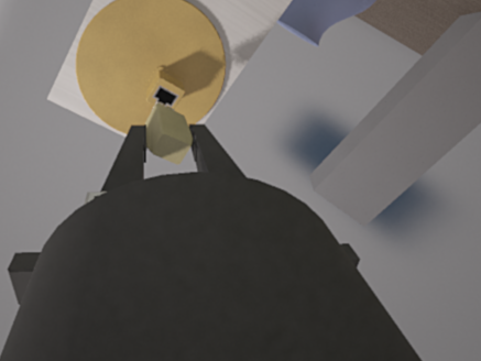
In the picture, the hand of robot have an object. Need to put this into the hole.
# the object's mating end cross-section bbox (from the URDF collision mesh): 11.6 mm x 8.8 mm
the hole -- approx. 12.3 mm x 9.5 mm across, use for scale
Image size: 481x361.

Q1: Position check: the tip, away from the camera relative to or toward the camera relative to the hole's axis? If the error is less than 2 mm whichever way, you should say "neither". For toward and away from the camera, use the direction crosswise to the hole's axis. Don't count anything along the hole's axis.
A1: Away
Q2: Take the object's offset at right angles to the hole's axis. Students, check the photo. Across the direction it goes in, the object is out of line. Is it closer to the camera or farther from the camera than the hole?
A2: Farther
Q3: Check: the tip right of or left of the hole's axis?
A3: Left
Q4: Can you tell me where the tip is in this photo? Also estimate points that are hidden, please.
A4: (163, 109)
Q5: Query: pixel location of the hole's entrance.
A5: (165, 96)
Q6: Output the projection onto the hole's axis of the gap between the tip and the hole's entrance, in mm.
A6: 11.8 mm
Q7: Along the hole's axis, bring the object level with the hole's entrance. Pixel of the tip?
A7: (162, 102)
